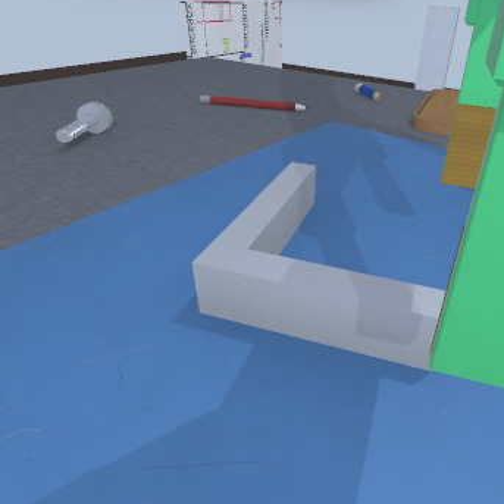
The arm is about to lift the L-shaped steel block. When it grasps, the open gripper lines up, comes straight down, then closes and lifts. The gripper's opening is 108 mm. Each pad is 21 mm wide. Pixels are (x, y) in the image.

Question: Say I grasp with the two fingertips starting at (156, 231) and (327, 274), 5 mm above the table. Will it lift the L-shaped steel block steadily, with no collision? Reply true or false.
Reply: true
